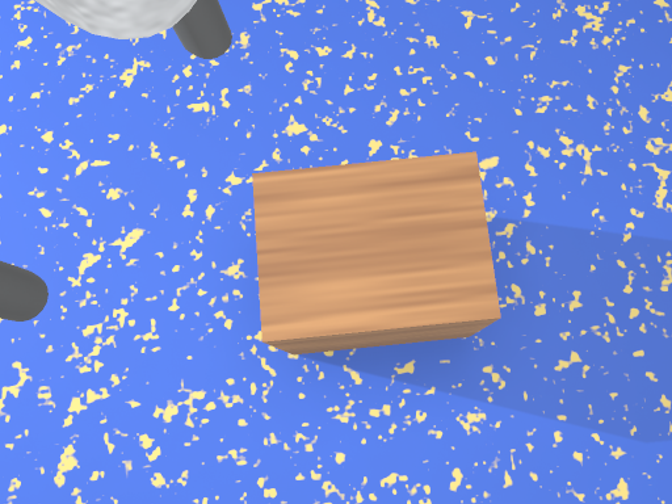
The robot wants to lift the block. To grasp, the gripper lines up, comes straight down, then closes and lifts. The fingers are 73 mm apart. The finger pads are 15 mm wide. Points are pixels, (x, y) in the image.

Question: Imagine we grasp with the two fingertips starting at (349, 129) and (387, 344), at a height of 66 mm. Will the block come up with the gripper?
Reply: No
